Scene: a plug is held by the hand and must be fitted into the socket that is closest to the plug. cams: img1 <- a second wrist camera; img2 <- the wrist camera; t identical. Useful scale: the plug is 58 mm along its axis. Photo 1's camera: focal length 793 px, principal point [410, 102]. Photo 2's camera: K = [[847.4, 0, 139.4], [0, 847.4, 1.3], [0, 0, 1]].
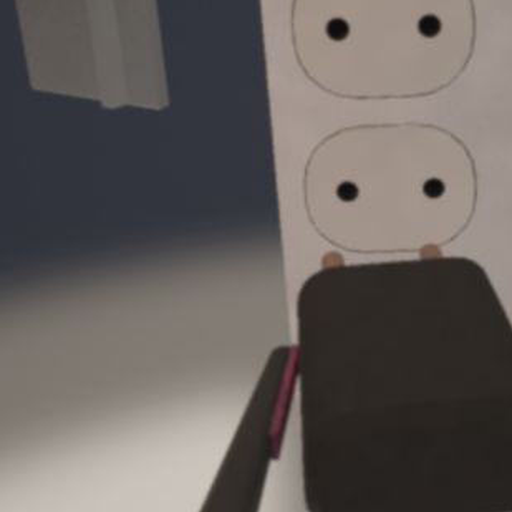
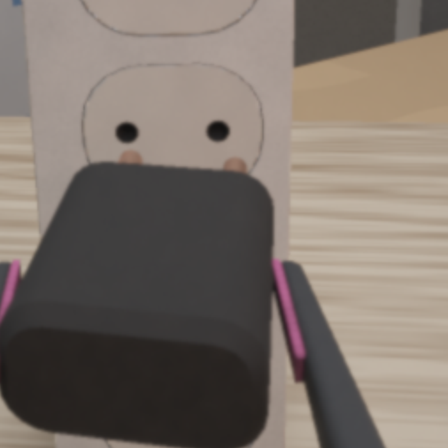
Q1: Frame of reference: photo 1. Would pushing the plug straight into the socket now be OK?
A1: No. Swing the plug's rear end 7.6° left, pivoting on its tip. Shift the plug 1.7 mm right and 4.4 mm toward the camera. Then push it straight in.

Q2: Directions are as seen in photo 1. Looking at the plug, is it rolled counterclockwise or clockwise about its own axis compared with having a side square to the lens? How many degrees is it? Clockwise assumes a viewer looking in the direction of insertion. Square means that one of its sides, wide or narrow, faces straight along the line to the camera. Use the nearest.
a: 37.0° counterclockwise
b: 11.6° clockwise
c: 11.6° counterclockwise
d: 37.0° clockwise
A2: b

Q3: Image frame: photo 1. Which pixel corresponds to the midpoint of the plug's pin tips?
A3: [381, 255]

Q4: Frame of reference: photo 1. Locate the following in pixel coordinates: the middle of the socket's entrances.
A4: [390, 190]

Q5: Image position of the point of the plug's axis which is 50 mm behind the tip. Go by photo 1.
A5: [425, 432]

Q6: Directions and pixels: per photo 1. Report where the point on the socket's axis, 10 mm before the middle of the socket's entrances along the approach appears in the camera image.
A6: [390, 209]

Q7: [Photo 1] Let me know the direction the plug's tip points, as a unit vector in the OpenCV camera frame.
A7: [-0.15, -0.30, 0.94]

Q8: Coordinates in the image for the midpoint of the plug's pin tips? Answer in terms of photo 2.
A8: [183, 163]

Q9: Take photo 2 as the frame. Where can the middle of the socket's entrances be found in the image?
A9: [172, 132]

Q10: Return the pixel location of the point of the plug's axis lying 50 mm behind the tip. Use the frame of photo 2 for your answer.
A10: [137, 344]

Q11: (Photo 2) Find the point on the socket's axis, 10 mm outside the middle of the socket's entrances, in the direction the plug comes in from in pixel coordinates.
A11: [172, 154]

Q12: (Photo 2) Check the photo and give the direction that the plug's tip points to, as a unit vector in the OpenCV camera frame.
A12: [0.16, -0.28, 0.95]

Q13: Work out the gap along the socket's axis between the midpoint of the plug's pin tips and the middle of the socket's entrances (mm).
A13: 22.1 mm

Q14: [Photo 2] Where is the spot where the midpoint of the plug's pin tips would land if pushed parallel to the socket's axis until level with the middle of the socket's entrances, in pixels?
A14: [181, 112]

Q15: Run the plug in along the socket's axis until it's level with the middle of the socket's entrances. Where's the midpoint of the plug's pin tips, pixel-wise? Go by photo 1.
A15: [382, 208]
